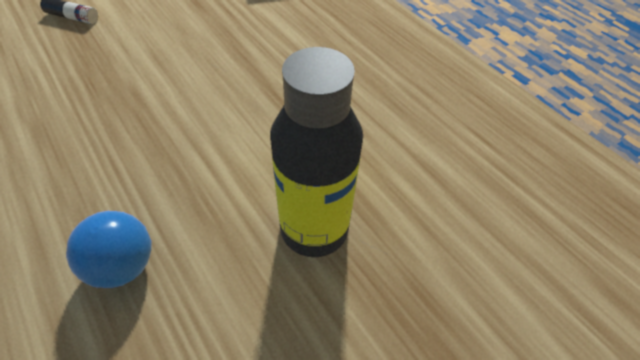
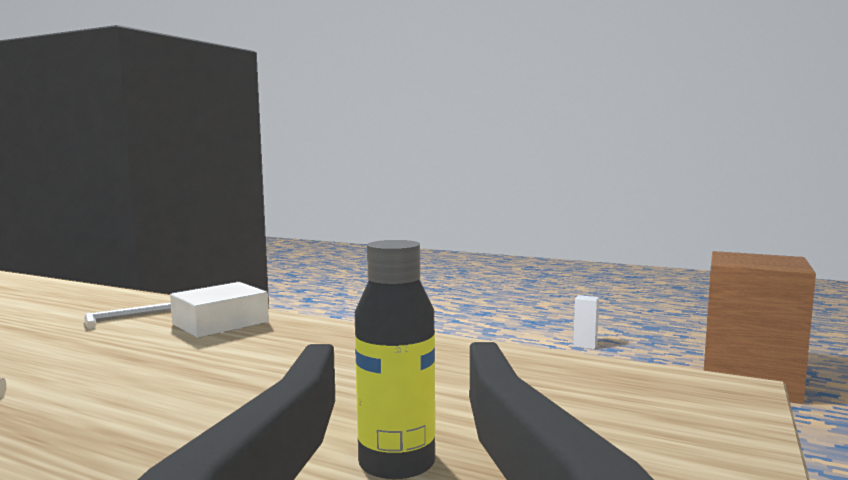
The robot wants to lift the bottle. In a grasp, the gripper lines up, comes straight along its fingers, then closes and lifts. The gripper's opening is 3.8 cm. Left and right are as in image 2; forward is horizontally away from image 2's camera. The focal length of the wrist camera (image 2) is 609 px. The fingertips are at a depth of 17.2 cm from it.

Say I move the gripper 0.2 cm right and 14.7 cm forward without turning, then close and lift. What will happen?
A finger hits the bottle on the way in.

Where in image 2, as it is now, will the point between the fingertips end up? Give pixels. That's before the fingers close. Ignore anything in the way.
[415, 267]

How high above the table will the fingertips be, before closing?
11.0 cm
